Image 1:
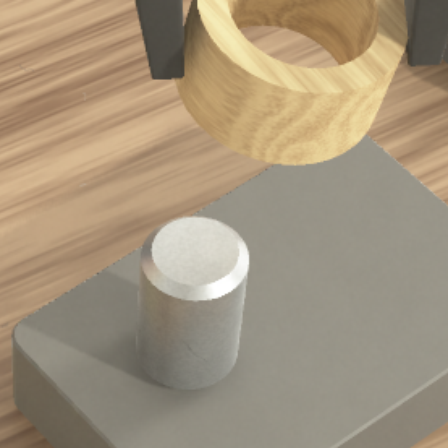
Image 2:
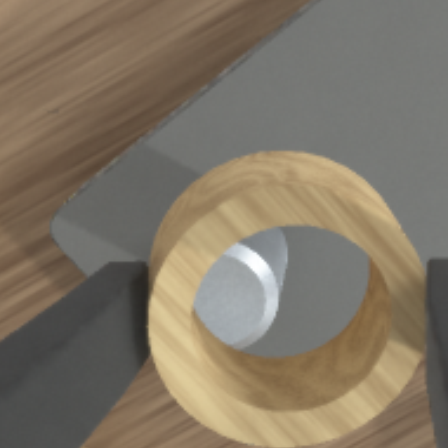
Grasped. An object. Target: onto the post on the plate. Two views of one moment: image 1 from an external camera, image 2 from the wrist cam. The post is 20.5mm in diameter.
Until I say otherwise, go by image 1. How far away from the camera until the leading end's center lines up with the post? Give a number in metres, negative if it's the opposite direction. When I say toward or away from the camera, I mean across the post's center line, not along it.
-0.015
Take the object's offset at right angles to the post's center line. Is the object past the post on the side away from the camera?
Yes
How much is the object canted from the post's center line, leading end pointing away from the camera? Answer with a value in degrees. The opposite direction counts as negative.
2.1
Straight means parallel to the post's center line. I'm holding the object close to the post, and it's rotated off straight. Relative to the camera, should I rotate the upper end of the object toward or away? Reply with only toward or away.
away
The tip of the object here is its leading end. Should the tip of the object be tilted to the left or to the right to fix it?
The tip should be tilted to the right.
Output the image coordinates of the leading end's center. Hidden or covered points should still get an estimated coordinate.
(275, 82)
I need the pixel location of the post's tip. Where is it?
(195, 251)
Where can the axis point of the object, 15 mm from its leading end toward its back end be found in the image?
(297, 24)
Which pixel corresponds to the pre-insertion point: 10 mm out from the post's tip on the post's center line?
(198, 215)
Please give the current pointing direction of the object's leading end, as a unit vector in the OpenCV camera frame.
[-0.14, 0.45, 0.88]
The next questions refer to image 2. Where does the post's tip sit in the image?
(217, 300)
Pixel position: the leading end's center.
(279, 273)
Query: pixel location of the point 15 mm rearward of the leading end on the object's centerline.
(290, 309)
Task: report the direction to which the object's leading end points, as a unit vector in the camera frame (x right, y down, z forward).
[-0.25, -0.29, 0.92]
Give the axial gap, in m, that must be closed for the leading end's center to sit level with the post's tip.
0.030 m
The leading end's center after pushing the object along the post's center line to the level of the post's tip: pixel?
(291, 223)
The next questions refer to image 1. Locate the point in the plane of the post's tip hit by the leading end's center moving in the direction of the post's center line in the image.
(261, 196)
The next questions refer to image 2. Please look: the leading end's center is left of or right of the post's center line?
Right
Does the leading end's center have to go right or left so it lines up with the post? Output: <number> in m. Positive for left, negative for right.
0.008
